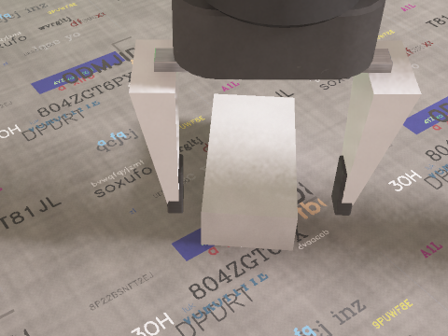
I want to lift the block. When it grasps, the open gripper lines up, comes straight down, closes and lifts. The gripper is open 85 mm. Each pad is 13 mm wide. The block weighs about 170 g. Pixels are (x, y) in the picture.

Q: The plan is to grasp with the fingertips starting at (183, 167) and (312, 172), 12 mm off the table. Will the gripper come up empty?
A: No.
